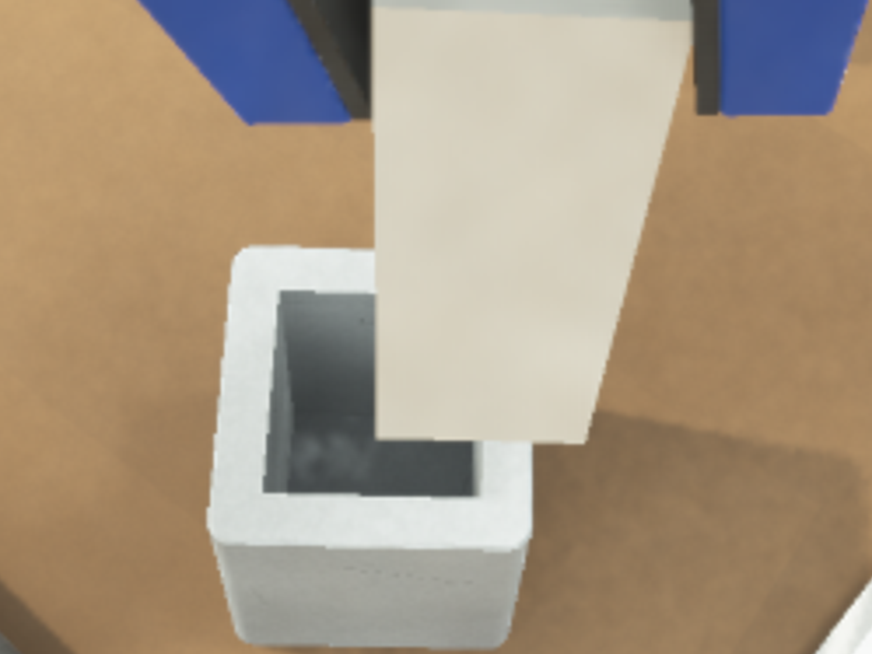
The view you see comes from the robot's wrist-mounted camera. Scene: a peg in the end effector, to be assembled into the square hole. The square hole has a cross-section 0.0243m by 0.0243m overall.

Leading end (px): (484, 343)
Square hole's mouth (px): (378, 392)
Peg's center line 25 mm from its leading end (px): (495, 247)
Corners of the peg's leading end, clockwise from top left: (387, 247), (585, 254), (584, 443), (377, 438)
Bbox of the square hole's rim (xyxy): [262, 289, 487, 498]
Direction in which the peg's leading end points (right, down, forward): [-0.10, 0.49, 0.87]
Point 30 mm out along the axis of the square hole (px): (377, 289)
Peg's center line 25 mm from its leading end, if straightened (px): (495, 246)
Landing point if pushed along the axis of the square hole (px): (476, 408)

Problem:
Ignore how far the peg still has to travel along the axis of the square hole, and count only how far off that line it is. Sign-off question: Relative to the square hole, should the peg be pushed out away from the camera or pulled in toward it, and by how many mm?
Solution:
Out away from the camera, 1.5 mm
